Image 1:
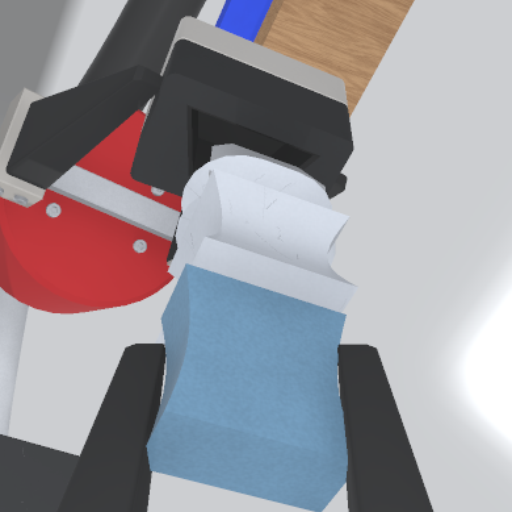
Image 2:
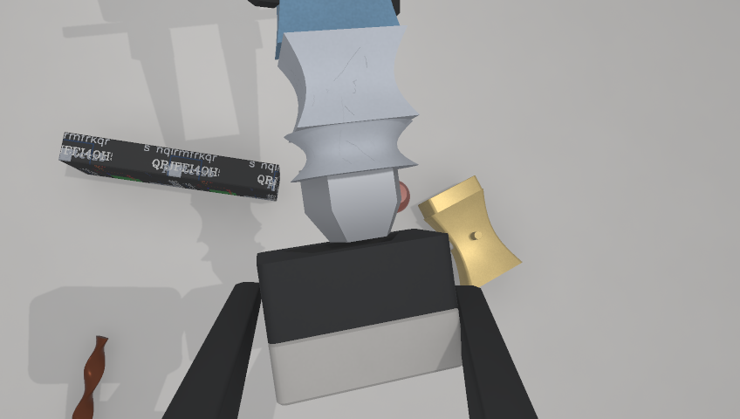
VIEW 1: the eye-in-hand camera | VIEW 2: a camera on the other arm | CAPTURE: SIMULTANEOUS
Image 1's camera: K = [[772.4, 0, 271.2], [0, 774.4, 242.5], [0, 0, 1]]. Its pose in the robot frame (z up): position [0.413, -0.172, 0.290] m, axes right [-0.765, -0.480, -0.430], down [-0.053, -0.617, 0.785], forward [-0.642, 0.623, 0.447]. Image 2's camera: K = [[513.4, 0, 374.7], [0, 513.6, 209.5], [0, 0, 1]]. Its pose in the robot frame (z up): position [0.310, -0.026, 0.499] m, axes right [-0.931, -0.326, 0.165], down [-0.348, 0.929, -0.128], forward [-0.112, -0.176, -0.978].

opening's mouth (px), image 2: (346, 244)
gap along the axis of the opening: 1 mm
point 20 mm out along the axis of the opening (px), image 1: (236, 209)
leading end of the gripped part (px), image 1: (258, 169)
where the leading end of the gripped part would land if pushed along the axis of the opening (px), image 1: (259, 167)
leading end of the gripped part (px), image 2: (363, 238)
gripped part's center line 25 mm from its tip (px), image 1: (256, 232)
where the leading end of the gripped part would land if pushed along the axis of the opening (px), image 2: (364, 241)
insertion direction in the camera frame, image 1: [0.01, -0.62, 0.78]
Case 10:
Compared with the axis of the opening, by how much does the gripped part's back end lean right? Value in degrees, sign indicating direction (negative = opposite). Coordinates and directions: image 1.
0
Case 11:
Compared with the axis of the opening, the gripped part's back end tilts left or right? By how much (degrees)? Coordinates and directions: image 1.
0 deg
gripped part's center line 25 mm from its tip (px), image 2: (351, 146)
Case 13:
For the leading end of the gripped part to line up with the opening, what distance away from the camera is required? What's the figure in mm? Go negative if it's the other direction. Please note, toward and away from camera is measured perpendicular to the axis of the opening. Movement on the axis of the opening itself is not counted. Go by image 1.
-2
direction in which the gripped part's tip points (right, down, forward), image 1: [0.01, -0.62, 0.78]
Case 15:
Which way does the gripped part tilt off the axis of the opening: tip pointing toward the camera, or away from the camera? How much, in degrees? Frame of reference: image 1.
0 deg
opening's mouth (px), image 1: (240, 161)
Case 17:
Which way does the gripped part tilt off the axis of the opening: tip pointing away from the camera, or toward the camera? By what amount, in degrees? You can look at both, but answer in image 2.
0 deg
